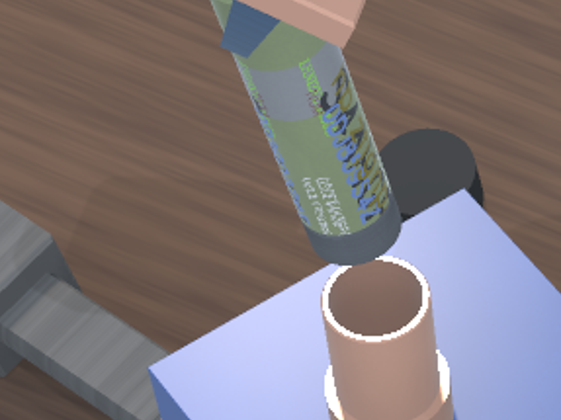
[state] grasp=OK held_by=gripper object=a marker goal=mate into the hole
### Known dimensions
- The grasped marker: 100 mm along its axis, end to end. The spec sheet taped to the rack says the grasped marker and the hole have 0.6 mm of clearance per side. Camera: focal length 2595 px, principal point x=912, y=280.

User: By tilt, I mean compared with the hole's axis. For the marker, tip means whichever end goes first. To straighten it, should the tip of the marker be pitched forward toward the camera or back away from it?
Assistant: The tip should be pitched back away from the camera.
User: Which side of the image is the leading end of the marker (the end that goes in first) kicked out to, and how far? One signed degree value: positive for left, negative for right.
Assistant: -8°
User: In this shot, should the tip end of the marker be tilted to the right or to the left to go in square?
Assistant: It should be tilted to the left.
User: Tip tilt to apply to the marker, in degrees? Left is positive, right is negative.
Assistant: +8°
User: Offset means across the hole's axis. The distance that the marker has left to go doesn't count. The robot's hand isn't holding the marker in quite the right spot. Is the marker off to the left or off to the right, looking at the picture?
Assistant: It's off to the left.
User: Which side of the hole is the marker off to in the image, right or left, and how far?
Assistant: Left, 1.7 mm
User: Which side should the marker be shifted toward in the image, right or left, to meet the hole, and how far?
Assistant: Right, 1.7 mm
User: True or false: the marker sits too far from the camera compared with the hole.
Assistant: False
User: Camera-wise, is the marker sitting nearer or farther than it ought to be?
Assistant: nearer
